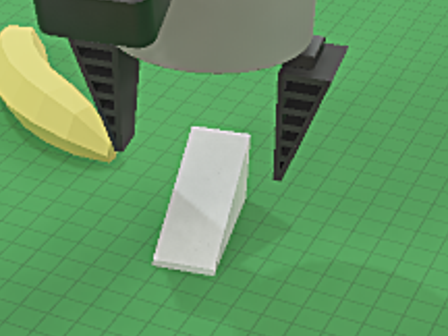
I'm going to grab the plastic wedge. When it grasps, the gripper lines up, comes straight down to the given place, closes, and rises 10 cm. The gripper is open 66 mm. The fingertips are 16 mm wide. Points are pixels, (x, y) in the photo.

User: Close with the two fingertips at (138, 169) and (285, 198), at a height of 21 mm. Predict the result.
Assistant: It's held firmly, and lifts cleanly.
